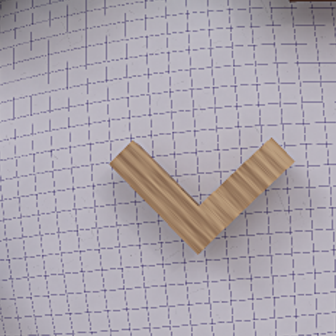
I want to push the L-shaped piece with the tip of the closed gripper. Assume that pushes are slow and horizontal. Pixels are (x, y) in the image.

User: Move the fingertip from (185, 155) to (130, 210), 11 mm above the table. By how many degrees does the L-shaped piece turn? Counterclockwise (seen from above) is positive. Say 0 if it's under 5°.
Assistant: 43
